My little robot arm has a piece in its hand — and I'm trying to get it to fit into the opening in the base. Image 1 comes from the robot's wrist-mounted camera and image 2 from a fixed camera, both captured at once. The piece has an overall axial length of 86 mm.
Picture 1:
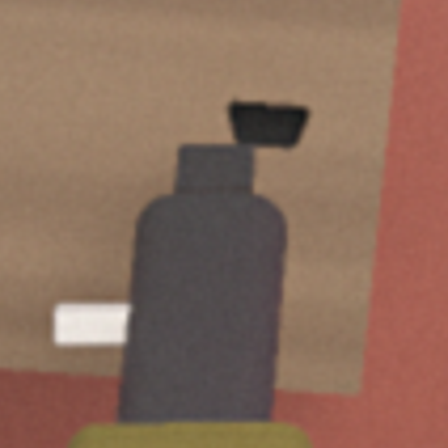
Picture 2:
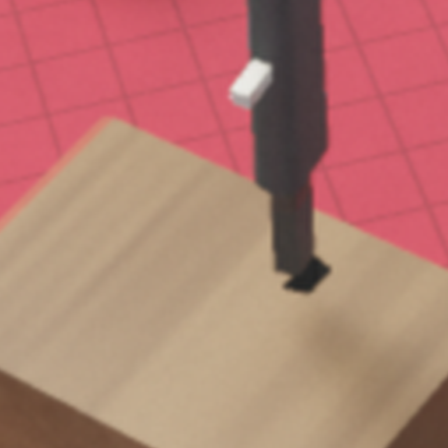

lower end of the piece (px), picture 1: (217, 160)
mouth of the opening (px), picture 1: (267, 125)
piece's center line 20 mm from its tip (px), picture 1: (208, 266)
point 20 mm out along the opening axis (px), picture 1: (273, 215)
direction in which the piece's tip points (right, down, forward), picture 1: [0.04, -0.36, 0.93]
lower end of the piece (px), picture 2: (296, 259)
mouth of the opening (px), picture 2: (309, 276)
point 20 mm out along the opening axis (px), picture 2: (300, 129)
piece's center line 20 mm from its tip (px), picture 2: (289, 114)
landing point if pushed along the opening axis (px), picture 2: (298, 300)
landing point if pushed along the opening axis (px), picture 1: (217, 136)
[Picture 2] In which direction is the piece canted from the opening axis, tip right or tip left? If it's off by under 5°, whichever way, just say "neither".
neither
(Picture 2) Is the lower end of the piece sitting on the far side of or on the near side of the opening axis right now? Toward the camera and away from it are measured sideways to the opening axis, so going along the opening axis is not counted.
near side
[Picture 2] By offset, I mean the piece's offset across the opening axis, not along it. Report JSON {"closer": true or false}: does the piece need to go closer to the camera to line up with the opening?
{"closer": false}
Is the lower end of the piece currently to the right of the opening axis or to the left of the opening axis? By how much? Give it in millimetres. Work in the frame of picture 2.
1.1 mm left
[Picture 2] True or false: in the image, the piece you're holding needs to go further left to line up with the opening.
False
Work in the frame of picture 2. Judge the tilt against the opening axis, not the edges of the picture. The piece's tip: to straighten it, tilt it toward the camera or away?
Toward, by 2°.
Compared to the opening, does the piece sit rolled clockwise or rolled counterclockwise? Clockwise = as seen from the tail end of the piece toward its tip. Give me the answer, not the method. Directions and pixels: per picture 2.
counterclockwise
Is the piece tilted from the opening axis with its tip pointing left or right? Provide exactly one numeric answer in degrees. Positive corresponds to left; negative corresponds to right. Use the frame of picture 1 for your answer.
-2
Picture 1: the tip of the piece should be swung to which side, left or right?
left
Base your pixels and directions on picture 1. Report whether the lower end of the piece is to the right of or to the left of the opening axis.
left
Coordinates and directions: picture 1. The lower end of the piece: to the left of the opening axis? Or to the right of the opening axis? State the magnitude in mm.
3.3 mm left
